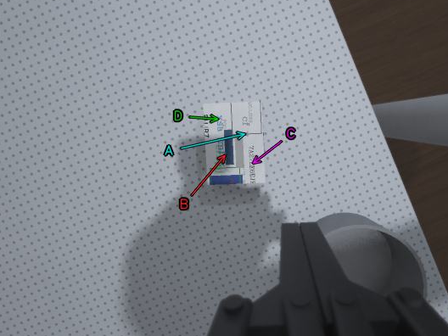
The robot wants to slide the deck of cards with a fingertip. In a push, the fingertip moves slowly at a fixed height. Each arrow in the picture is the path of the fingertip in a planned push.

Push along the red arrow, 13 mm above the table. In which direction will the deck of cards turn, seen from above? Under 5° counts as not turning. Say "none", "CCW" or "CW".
CCW
